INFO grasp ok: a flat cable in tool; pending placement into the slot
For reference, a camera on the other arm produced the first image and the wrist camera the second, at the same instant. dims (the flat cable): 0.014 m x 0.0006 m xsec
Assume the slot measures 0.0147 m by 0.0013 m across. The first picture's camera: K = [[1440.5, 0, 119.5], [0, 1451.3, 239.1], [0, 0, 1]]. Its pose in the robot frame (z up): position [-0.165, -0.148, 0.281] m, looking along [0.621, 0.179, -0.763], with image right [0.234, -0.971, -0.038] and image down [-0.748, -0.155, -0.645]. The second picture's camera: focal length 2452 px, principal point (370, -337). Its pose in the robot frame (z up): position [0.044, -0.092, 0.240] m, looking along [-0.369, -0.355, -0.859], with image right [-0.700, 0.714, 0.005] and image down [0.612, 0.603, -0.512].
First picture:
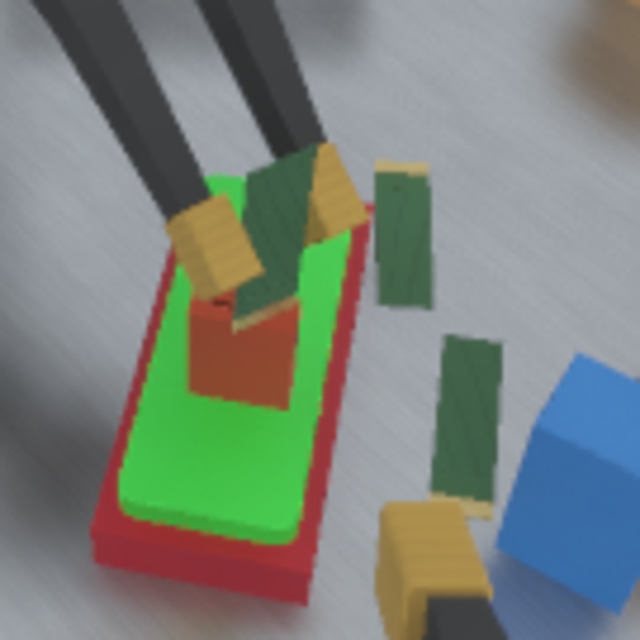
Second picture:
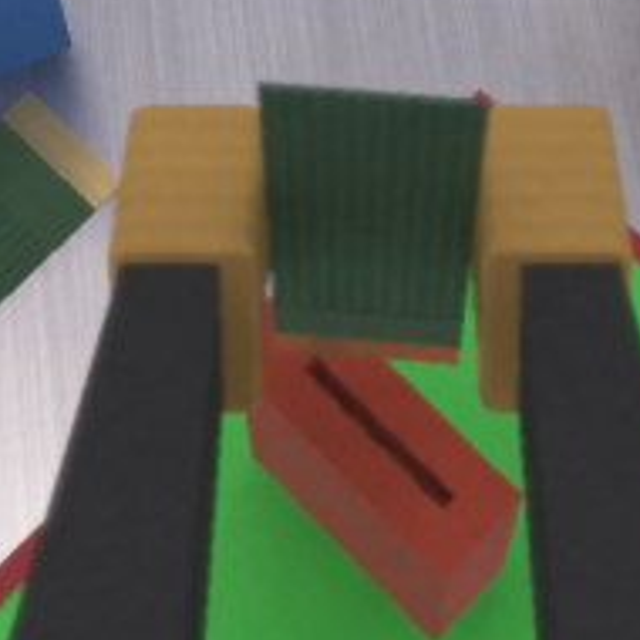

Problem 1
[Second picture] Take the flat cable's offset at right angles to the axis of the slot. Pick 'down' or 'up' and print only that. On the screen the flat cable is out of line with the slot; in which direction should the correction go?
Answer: down
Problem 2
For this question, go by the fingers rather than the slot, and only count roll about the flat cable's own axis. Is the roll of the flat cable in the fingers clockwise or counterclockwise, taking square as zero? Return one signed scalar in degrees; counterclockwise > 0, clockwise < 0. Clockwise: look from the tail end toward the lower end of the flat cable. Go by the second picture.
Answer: -5
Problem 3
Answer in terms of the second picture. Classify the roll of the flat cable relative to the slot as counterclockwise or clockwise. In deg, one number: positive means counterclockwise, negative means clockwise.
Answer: +40
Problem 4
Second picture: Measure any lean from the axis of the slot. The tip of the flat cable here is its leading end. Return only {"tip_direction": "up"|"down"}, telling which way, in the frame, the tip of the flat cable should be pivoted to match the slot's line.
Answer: {"tip_direction": "up"}
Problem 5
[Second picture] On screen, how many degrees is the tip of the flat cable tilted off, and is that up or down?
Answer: 3°, down
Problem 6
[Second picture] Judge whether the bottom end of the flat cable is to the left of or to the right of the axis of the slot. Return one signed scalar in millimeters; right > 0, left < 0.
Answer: -1
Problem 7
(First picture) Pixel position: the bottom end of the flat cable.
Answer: (263, 318)
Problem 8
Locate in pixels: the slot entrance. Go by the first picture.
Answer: (244, 306)
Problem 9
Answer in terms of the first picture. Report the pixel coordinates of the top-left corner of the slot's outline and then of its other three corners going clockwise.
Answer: (209, 297), (281, 309), (280, 314), (207, 302)
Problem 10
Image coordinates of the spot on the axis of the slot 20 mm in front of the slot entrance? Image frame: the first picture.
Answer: (247, 241)
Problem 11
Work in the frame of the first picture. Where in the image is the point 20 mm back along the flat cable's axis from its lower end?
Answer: (270, 257)
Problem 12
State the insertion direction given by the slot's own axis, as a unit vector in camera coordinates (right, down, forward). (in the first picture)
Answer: [0.04, 0.65, 0.76]
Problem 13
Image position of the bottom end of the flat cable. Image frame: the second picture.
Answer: (367, 353)
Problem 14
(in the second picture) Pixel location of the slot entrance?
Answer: (378, 431)
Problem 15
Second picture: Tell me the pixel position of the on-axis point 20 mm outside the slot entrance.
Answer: (381, 360)
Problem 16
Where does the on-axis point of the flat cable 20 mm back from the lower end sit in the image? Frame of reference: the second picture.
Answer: (369, 260)
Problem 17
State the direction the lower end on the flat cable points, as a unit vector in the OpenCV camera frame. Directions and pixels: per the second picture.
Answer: [-0.01, 0.56, 0.83]
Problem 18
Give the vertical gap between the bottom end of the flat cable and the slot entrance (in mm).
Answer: 1 mm
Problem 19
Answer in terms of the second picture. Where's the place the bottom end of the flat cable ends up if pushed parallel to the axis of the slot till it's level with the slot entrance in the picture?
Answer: (367, 358)
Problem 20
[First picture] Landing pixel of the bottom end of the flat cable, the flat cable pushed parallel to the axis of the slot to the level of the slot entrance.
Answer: (263, 322)
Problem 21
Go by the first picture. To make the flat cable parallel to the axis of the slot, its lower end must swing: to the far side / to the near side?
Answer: near side
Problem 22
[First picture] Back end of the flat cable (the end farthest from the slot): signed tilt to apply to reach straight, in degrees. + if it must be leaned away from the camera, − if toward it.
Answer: 3°
